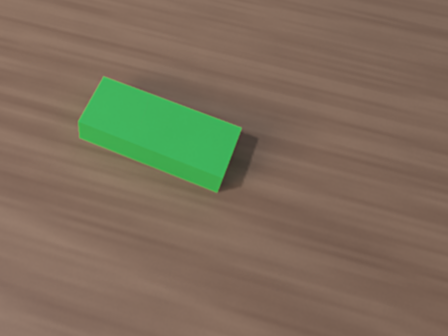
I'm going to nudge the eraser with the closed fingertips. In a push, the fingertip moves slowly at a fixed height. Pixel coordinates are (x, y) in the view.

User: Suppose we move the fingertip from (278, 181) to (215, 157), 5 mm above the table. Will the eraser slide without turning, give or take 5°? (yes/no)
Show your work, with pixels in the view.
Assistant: In the view, it goes mostly left.
The center of mass is at (158, 133).
The push's line passes through the center of mass.
Pushing left, through the center of mass, slides it with almost no turn.
Answer: yes
